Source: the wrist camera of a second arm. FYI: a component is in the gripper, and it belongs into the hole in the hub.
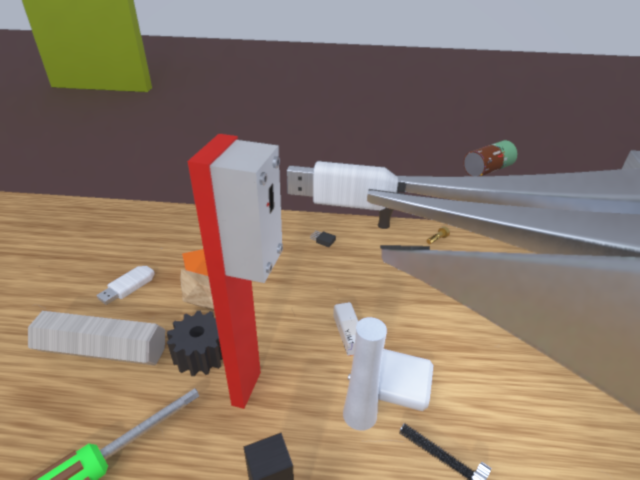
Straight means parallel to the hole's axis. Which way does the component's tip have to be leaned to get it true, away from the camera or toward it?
Away
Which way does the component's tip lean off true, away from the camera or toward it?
Toward
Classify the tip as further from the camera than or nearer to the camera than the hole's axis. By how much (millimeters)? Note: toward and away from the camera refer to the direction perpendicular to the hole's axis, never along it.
nearer, 6.1 mm
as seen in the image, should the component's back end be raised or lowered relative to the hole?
it should be lowered.
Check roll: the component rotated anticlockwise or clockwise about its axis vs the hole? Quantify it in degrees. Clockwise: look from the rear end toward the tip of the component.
0°
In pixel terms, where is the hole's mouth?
[271, 198]
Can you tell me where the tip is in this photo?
[288, 180]
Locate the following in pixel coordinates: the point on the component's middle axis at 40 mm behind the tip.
[378, 188]
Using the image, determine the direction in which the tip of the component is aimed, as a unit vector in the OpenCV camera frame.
[-0.99, -0.11, 0.11]
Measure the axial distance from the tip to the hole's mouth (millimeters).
8.6 mm
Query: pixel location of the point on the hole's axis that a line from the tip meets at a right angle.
[289, 201]
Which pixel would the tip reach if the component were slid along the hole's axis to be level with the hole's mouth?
[270, 177]
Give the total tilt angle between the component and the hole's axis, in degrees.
6°
